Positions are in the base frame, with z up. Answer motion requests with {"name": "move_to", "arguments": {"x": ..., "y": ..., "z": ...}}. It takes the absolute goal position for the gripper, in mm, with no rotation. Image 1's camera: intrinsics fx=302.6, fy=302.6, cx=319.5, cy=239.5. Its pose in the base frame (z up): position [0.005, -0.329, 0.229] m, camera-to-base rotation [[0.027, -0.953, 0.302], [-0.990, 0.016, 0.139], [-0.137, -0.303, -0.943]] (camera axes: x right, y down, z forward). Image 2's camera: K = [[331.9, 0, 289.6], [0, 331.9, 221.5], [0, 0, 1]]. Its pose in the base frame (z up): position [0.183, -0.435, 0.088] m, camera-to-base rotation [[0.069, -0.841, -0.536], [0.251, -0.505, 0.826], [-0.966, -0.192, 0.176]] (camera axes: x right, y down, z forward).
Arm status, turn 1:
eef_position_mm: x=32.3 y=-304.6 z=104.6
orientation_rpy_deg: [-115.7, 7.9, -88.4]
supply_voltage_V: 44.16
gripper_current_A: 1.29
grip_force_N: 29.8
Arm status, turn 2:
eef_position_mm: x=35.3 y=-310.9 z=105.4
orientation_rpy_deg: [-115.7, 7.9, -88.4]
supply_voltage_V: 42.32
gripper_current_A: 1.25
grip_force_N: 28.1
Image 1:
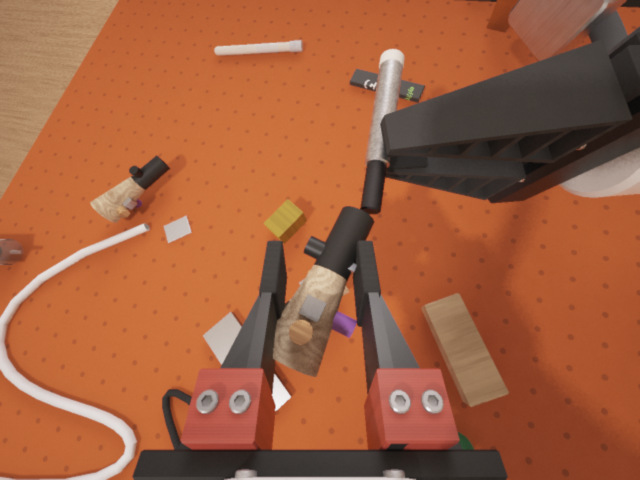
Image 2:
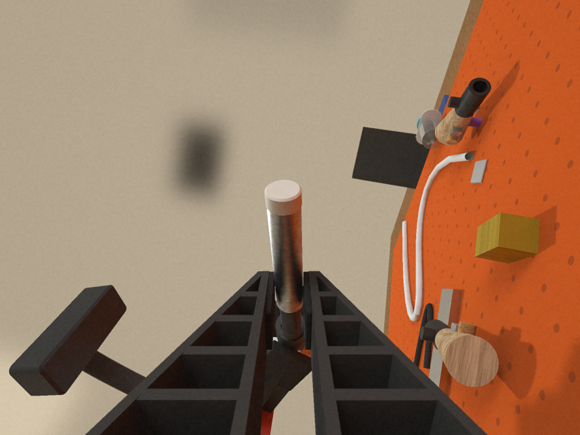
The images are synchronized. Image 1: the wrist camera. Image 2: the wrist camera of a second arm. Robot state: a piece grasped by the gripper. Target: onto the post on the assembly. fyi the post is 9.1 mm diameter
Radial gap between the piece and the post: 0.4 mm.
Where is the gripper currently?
x=35.3 y=-310.9 z=105.4
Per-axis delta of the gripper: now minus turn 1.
x=3.0 y=-6.3 z=0.8
